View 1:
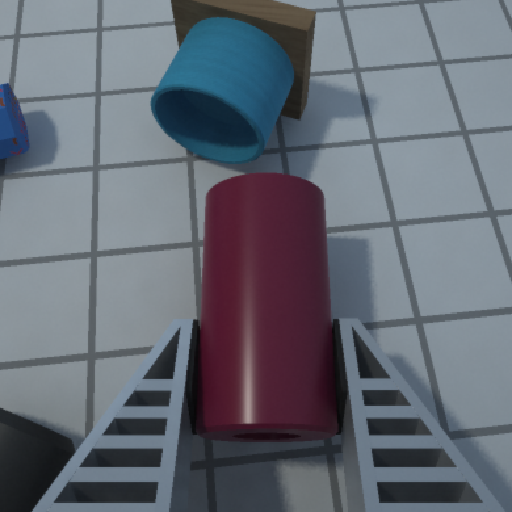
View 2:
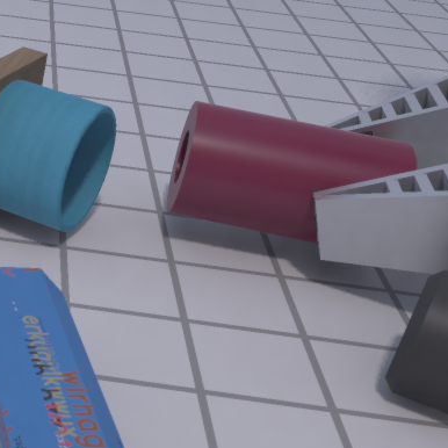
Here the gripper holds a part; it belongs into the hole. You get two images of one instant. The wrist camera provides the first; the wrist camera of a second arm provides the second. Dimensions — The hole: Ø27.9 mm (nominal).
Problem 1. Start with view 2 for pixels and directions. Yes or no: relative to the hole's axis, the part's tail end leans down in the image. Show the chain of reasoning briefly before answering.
Tip at (181, 157)
30 mm back along its center line: (306, 182)
If it were straight, that would be at (304, 196)
The difference has a component of 14.4 px up in the image
At about 4.37 px/mm, that's 14.4 / 4.37 = 3.3 mm
Its tail end leans asin(3.3 / 30) = 6° that way, so its tip points down in the image
Answer: no
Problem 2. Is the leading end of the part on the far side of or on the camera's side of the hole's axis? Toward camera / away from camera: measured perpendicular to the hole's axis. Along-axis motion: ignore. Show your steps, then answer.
View 2: tip at (181, 157), hole at (88, 170)
View 1: tip at (264, 201), hole at (206, 127)
Let g be the gap along the axis, d the offset away from view 2's camera, and s the offset downward in view 2
s ≈ -9.7 mm
In view 2 it looks 20.0 mm out along the axis: 0.95 g + 0.3 d + 0.01 s = 20.0
In view 1 it looks 19.5 mm across the axis (right is positive): 1.0 d - 0.08 s = 19.5
Solving: g = 15.2 mm, d = 18.7 mm
Answer: far side
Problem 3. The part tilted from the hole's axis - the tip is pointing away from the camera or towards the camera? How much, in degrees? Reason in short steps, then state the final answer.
If it were straight, the part would be seen about 77° from end-on
It's seen about 96° from end-on
Its tail end leans 96 - 77 = 19° away from the camera, so its tip points towards the camera
Answer: towards, 19°
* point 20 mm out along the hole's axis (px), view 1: (173, 193)
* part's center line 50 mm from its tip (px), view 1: (266, 434)
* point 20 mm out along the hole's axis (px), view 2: (168, 197)
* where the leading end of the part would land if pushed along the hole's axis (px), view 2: (124, 138)
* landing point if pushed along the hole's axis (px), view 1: (286, 149)
